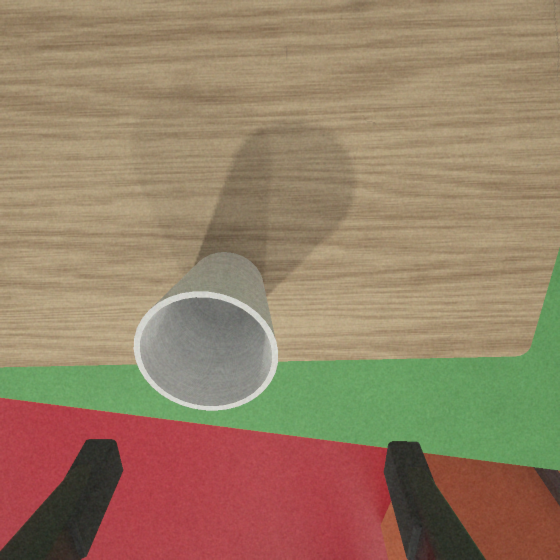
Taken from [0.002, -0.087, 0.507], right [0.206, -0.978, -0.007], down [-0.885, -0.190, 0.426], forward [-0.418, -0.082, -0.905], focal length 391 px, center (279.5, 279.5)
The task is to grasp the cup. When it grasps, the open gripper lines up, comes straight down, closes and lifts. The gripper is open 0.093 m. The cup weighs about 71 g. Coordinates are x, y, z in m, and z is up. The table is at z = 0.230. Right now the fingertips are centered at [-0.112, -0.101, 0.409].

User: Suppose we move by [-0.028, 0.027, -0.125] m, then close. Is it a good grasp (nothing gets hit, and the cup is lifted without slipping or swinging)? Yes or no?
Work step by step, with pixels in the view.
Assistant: Open fingertips: [148, 321] and [288, 322]
Their height above the table: 0.054 m
Way in: clear.
The fingers overlap it by 0.037 m from their tips.
Width at the pads: 0.080 m
Once gripped, the pads press on it about 10° from head-on.
Weight: about 71 g
Center of mass: [218, 313], 0.001 m horizontally from the middle of where it's gripped
The pads can hold that.
Answer: Yes

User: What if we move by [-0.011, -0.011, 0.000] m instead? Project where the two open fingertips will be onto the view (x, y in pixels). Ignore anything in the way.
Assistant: [149, 481] and [404, 483]

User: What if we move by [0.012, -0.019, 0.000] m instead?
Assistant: [177, 440] and [449, 442]
